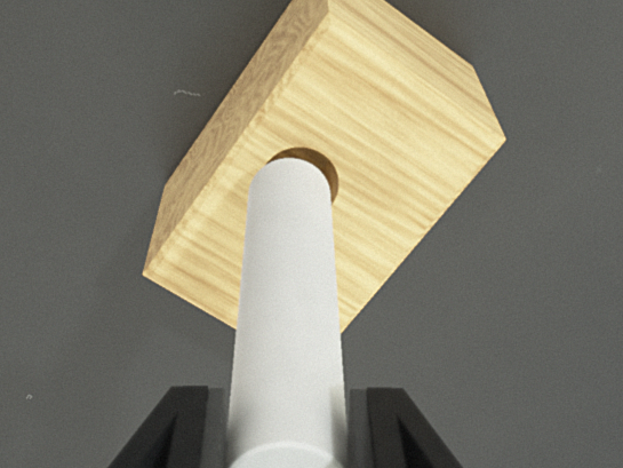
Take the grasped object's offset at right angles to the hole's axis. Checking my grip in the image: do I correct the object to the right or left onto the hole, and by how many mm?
Right, 2 mm
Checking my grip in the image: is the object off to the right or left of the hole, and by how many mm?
Left, 2 mm
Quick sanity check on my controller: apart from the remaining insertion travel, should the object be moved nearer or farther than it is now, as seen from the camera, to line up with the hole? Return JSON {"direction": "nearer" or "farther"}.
{"direction": "farther"}
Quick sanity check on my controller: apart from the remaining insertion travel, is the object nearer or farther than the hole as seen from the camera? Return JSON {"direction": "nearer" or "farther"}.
{"direction": "nearer"}
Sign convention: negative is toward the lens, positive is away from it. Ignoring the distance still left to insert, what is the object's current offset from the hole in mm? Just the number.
-2
